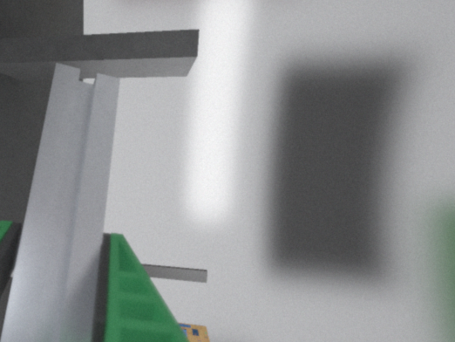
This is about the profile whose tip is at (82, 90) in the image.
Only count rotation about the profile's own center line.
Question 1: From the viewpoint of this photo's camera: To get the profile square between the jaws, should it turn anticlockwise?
yes
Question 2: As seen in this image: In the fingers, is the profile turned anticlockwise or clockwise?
clockwise
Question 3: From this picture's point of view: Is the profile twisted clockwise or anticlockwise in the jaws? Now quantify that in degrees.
clockwise, 12°
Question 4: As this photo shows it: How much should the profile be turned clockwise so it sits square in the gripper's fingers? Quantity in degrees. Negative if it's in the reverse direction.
-12
